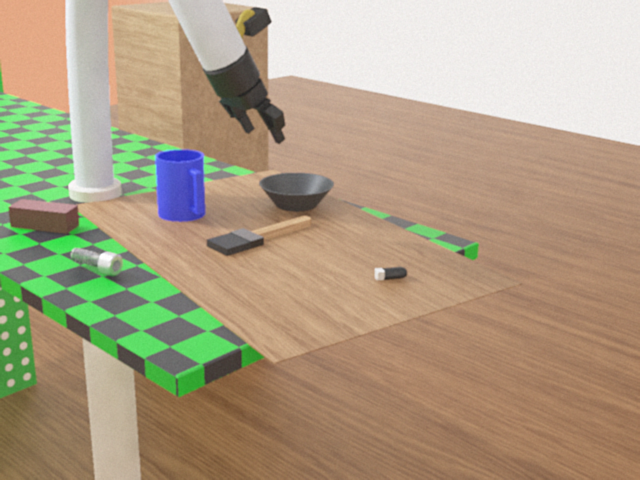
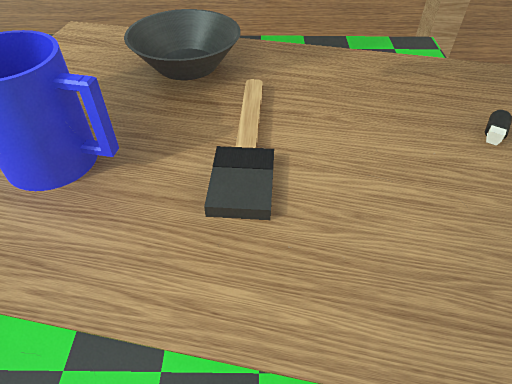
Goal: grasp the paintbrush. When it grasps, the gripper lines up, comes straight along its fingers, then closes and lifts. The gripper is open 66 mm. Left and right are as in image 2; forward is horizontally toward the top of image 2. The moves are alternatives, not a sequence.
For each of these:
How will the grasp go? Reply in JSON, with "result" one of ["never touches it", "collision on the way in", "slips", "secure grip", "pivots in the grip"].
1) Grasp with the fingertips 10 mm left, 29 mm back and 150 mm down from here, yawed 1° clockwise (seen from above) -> {"result": "collision on the way in"}
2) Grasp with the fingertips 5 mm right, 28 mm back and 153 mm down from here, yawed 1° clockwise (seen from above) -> {"result": "secure grip"}
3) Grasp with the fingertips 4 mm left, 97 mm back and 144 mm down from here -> {"result": "never touches it"}
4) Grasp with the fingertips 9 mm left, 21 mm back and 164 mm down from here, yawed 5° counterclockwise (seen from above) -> {"result": "collision on the way in"}
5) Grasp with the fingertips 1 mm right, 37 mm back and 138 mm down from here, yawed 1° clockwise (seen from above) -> {"result": "never touches it"}
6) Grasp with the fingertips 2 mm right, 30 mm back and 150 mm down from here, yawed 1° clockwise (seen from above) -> {"result": "secure grip"}
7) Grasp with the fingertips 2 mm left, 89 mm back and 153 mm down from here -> {"result": "secure grip"}
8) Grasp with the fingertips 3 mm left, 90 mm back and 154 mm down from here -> {"result": "secure grip"}
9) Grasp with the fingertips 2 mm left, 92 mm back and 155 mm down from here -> {"result": "secure grip"}
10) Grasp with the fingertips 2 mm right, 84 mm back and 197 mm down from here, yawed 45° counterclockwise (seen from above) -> {"result": "collision on the way in"}
